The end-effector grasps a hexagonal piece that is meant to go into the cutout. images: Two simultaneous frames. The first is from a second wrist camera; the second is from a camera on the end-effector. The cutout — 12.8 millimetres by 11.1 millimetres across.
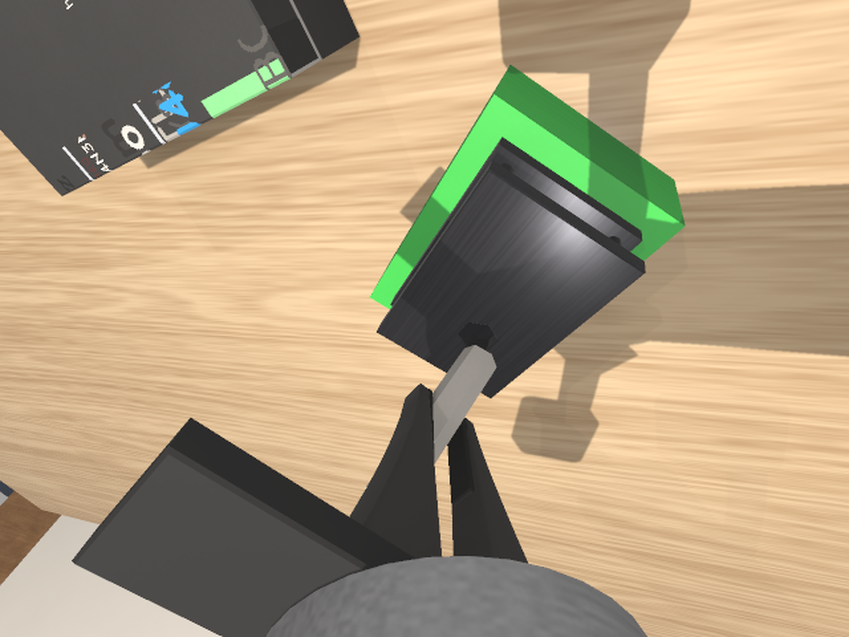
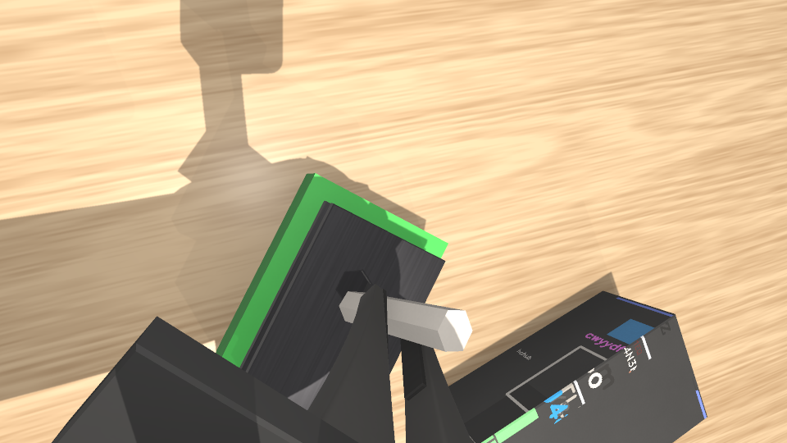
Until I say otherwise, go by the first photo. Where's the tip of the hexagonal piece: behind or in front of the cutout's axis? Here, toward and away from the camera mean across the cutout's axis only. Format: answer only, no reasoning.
In front
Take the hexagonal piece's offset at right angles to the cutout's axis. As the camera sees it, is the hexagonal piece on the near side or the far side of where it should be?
the near side
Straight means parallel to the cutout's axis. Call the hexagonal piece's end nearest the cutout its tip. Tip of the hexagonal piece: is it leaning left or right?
Right.
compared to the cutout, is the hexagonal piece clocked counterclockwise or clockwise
clockwise
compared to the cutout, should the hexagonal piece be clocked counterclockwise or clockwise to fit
counterclockwise
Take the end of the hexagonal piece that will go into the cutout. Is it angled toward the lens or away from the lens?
Toward the lens
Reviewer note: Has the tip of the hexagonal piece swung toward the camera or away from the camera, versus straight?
The tip has swung 9.5° toward the camera.
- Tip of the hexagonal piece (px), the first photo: (480, 357)
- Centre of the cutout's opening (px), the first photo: (477, 337)
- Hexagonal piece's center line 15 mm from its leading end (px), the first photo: (454, 395)
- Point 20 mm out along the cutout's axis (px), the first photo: (464, 384)
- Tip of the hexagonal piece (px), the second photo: (353, 306)
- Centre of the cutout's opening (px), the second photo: (354, 287)
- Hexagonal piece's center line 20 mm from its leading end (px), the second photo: (387, 314)
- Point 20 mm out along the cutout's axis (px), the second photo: (368, 302)
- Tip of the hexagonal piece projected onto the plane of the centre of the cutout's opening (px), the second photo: (346, 297)
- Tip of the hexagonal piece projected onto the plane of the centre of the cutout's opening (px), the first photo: (487, 331)
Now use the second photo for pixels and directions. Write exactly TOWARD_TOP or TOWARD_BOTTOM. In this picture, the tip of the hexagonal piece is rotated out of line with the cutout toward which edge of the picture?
TOWARD_BOTTOM
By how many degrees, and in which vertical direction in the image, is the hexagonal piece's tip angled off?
7.3° down
